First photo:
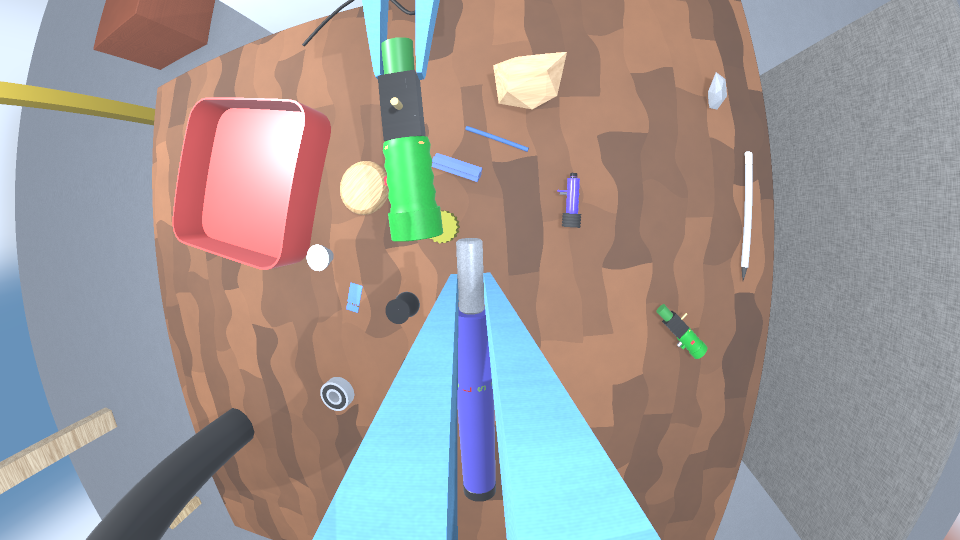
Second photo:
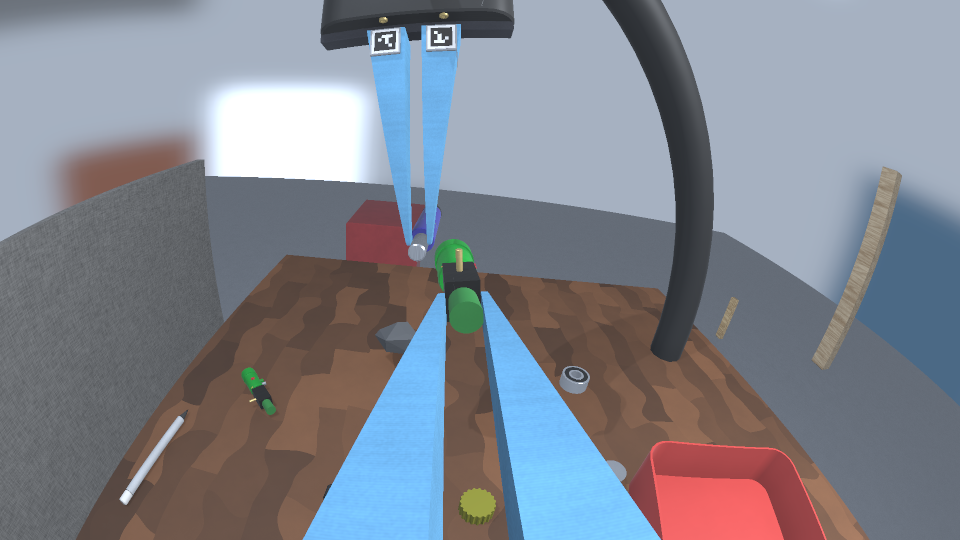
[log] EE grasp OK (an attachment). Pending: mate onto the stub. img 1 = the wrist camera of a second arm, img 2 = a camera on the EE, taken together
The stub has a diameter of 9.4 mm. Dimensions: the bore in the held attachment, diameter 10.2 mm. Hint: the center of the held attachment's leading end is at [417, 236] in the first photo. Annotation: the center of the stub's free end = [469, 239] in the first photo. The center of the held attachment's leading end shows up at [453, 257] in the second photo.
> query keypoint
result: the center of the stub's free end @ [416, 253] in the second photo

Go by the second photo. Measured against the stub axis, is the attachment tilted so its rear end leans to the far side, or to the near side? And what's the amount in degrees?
near side, 1°

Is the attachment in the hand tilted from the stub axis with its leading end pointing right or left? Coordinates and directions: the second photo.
left

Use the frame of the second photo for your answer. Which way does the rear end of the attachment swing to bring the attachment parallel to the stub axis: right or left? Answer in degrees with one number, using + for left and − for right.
4

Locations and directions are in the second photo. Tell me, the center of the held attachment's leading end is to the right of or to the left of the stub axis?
right

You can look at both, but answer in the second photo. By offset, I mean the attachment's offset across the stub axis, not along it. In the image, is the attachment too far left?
No
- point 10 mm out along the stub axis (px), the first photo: [468, 211]
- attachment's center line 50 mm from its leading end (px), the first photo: [401, 100]
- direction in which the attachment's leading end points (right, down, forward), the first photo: [0.10, 0.97, 0.24]
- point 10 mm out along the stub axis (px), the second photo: [414, 258]
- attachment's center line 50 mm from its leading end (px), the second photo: [461, 292]
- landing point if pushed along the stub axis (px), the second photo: [453, 256]
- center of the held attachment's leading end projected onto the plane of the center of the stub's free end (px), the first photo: [417, 240]

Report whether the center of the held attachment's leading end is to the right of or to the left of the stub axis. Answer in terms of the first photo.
left

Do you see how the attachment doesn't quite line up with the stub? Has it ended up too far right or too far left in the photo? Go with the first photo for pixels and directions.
It's ended up too far left.

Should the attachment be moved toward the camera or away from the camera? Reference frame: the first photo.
toward the camera

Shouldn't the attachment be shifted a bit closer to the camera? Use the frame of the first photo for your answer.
Yes
